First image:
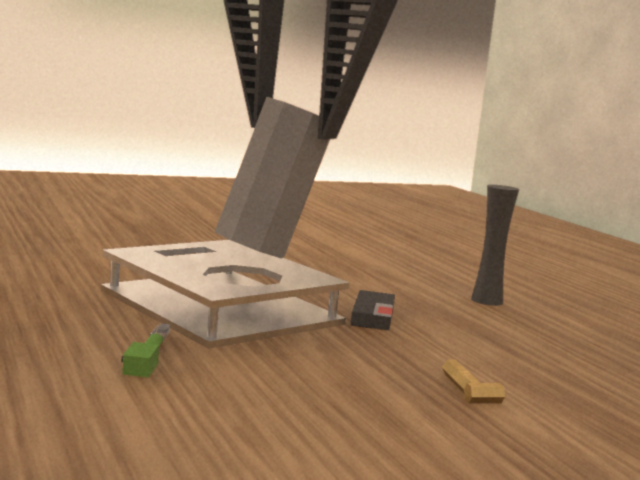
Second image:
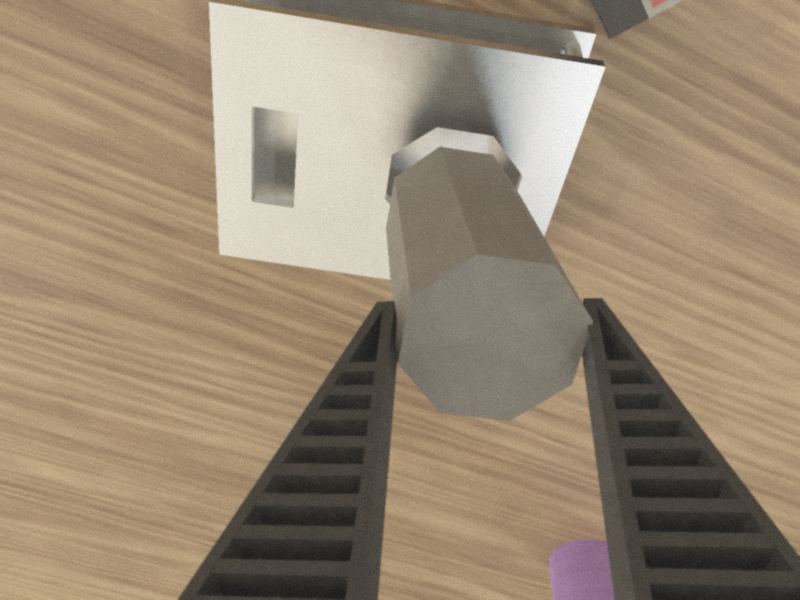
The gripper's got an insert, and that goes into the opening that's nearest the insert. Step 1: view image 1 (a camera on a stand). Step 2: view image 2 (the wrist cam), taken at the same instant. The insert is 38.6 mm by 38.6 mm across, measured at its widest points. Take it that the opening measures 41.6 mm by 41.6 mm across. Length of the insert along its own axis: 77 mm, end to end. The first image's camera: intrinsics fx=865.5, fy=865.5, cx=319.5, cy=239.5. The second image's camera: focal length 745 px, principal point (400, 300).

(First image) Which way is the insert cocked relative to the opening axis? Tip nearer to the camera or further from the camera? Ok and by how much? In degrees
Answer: nearer, 7.8°
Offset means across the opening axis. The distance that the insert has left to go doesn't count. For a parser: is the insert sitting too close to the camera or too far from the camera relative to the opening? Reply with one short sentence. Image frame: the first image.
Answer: It is too far from the camera.
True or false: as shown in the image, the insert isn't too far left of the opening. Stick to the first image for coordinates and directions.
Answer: True
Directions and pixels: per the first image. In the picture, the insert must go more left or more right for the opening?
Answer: More left
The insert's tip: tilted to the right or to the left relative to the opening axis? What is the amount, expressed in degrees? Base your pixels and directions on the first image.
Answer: left, 16.5°
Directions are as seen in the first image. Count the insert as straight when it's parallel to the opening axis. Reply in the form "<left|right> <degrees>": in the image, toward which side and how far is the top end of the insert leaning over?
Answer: right 16.5
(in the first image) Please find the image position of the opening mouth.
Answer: (243, 275)
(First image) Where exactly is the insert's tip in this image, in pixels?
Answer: (249, 244)
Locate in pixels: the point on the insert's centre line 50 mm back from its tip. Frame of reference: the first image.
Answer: (283, 158)
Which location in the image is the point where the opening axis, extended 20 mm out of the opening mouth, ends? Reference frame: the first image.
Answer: (246, 239)
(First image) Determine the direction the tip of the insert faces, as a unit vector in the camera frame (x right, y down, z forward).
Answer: [-0.37, 0.93, 0.04]
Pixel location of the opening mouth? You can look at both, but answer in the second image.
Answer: (452, 187)
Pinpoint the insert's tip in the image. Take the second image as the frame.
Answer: (453, 212)
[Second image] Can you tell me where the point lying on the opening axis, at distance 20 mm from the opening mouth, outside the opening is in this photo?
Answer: (451, 226)
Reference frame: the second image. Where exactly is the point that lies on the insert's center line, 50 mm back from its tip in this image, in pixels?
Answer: (476, 285)
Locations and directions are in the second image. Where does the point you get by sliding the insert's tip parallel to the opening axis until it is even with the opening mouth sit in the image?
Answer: (453, 180)
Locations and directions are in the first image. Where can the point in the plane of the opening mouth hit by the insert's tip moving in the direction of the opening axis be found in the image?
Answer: (247, 274)
